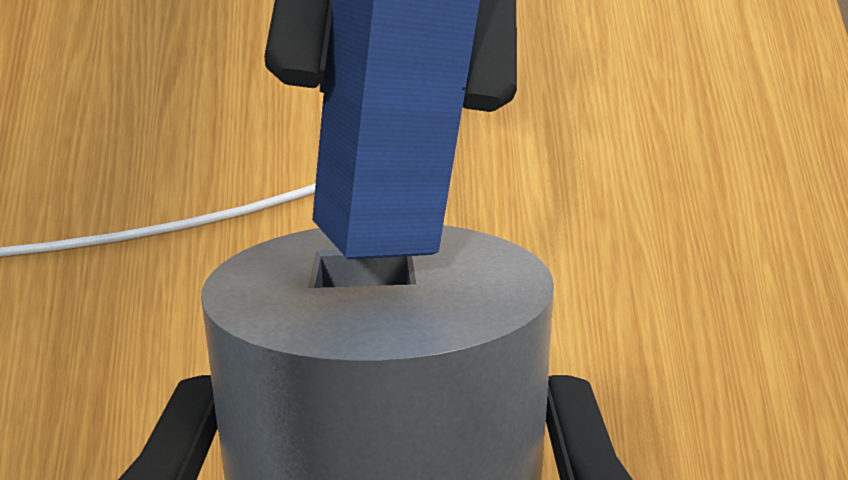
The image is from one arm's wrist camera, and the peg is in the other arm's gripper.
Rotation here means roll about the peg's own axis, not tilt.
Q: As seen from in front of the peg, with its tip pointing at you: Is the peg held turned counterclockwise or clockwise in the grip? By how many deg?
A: Clockwise, 23 deg
